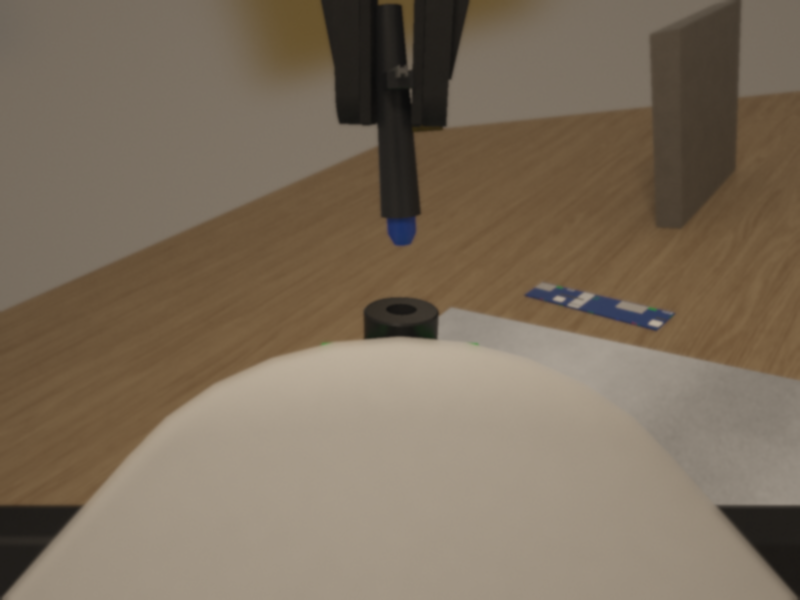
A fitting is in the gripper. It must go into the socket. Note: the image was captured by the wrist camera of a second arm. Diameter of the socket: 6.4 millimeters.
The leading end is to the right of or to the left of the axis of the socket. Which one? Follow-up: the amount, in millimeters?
0.0 mm
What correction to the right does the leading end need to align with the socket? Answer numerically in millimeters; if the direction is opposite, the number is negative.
0.0
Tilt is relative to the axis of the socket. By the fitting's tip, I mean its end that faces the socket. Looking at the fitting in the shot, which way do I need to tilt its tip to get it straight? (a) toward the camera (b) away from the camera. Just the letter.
b
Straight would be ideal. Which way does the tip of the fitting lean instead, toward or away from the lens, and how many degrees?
Toward the lens, 2°
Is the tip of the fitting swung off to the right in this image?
Yes.
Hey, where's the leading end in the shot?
(402, 244)
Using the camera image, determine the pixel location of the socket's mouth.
(401, 309)
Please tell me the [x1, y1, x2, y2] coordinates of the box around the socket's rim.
[385, 303, 416, 315]
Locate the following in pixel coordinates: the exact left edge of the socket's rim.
(385, 309)
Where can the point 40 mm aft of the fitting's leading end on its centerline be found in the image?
(388, 16)
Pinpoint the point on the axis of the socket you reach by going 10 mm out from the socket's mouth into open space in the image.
(402, 262)
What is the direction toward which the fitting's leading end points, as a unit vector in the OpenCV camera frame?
[0.06, 0.95, 0.31]
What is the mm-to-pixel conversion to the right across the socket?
4.9
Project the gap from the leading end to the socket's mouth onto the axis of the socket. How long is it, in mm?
13.7 mm
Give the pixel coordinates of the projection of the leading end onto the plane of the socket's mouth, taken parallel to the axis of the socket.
(401, 308)
